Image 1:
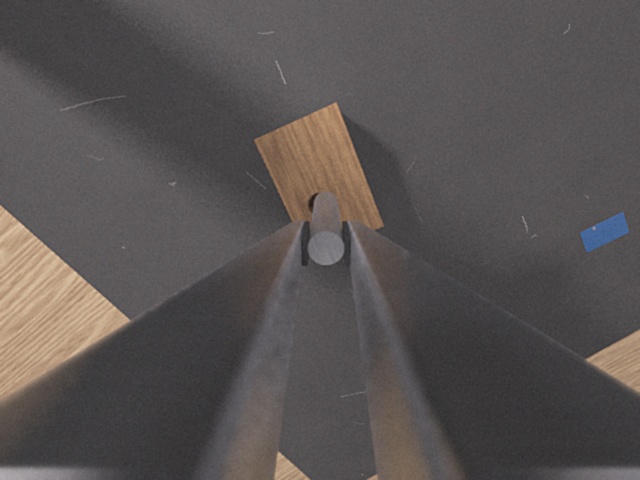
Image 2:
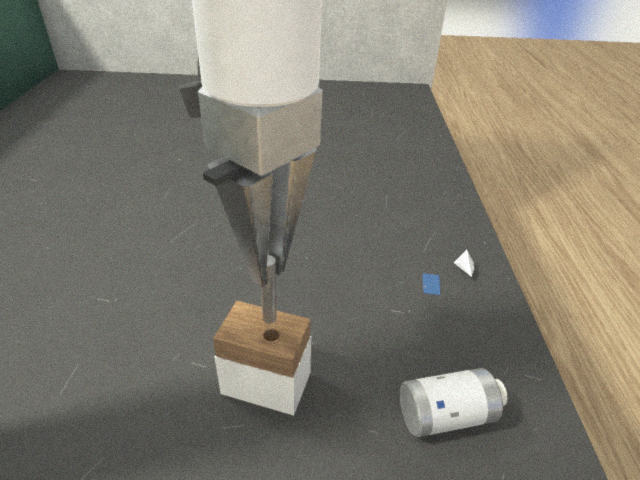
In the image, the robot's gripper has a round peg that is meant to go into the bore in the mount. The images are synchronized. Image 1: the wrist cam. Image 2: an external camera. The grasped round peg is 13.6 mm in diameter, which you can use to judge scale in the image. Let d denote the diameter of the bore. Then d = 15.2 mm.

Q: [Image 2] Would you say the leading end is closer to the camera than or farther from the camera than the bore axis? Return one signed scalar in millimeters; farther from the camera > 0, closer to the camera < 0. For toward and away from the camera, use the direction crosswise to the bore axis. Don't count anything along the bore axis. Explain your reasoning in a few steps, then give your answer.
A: Image 2: leading end at (269,318), bore at (271,334)
Image 1: leading end at (326,202), bore at (320,205)
Let g be the gap along the axis, d the offset away from image 2's camera, and s the offset to the right in image 2
s ≈ -0.9 mm
In image 2 it looks 15.2 mm out along the axis: 0.65 g + 0.76 d = 15.2
In image 1 it looks -1.6 mm out along the axis: 0.22 g - 0.75 d + 0.62 s = -1.6
Solving: g = 16.2 mm, d = 6.1 mm
Answer: +6.1
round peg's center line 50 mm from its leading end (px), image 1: (326,229)
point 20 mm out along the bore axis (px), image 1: (319,213)
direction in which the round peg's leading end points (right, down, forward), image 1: [0.00, -0.34, 0.94]
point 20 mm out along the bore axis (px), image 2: (270,320)
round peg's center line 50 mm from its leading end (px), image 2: (268,280)
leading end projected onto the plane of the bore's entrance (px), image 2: (270,329)
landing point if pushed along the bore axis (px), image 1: (325,197)
